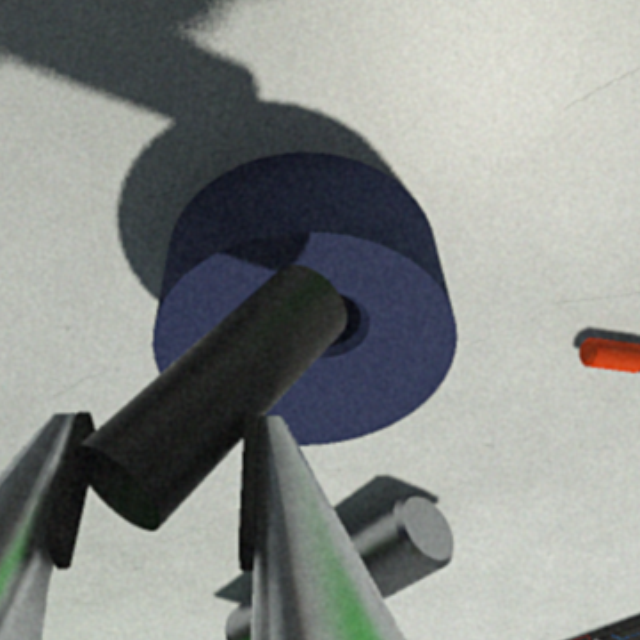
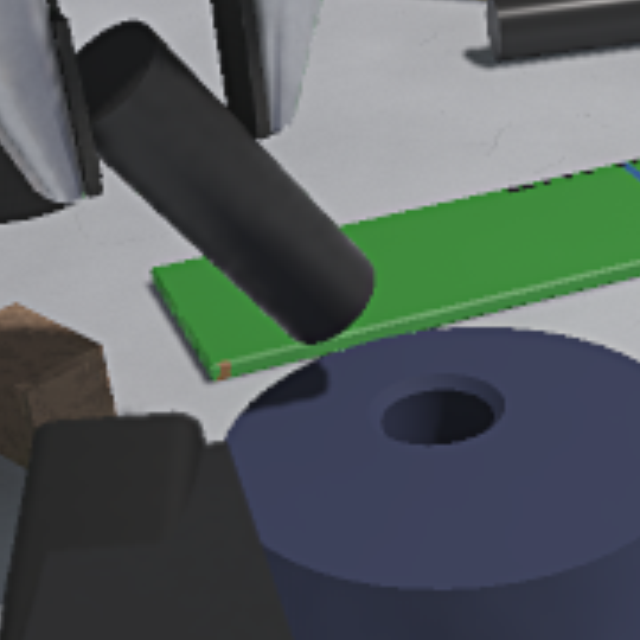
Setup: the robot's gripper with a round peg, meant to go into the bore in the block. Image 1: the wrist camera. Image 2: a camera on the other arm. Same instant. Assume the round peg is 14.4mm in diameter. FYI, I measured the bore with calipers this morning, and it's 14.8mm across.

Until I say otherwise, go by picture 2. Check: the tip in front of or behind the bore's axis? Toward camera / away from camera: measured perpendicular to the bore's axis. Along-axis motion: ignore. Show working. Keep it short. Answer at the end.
Picture 2: tip at [328, 297], bore at [436, 408]
Picture 1: tip at [308, 303], bore at [323, 326]
Let g be the gap along the axis, d the offset away from picture 2's camera, and s the offset to the right in picture 2
s ≈ -12.5 mm
In picture 2 it looks 15.4 mm out along the axis: 0.86 g + 0.51 d + 0.02 s = 15.4
In picture 1 it looks -3.8 mm out along the axis: 0.69 g - 0.55 d + 0.47 s = -3.8
Solving: g = 11.7 mm, d = 10.9 mm
So: behind

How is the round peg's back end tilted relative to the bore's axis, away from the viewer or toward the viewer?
toward

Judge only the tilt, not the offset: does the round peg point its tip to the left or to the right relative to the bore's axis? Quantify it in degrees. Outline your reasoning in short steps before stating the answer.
Tip at [328, 297]
30 mm back along its center line: [184, 153]
If it were straight, that would be at [301, 70]
The difference has a component of 122.6 px to the left
At about 8.52 px/mm, that's 122.6 / 8.52 = 14.4 mm
Its back end leans asin(14.4 / 30) = 29° that way, so its tip points to the right
So: right, 29°
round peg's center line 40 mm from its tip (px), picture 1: [139, 467]
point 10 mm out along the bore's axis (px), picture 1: [325, 364]
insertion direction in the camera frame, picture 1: [0.00, -0.74, 0.67]
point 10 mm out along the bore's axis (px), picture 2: [431, 340]
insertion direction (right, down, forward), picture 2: [0.05, 0.79, 0.61]
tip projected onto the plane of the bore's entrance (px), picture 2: [338, 375]
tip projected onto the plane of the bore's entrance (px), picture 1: [306, 258]
